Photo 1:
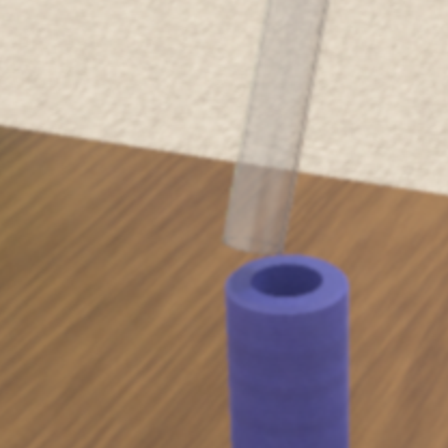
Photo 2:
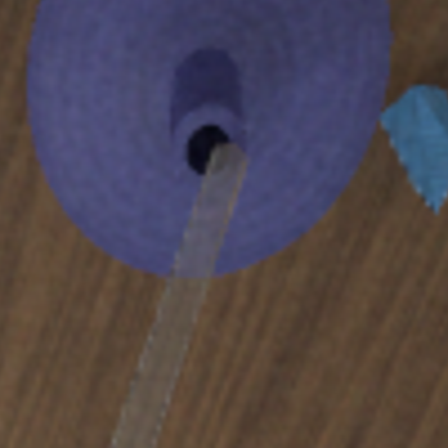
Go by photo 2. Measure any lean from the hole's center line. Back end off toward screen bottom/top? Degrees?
Toward screen bottom, 15°
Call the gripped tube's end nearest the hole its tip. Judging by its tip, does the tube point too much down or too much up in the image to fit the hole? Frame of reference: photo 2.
up
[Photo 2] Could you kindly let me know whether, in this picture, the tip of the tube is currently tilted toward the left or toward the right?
The tip is tilted toward the right.
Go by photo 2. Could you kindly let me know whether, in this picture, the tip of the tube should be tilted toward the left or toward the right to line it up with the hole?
The tip should be tilted toward the left.
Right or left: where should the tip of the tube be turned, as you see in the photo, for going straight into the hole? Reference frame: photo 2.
left
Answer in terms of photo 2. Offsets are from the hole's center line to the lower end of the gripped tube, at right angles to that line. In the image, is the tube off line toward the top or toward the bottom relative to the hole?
Toward the bottom
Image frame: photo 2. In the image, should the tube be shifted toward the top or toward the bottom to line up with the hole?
Toward the top
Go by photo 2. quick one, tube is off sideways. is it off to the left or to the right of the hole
to the right
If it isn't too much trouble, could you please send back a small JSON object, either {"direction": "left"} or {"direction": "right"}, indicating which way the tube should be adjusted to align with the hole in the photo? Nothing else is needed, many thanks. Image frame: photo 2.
{"direction": "left"}
